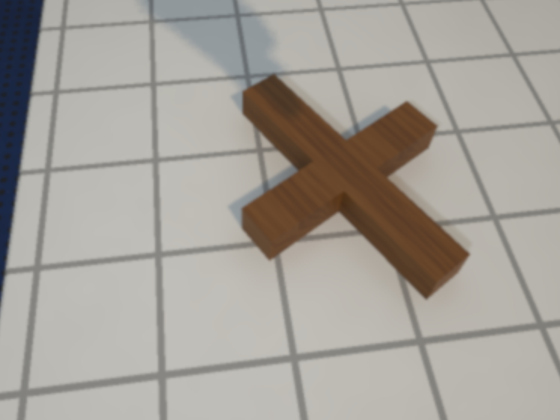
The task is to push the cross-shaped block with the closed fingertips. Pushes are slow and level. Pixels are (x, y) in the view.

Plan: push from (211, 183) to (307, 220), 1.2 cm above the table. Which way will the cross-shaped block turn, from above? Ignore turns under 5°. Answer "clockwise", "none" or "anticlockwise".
anticlockwise
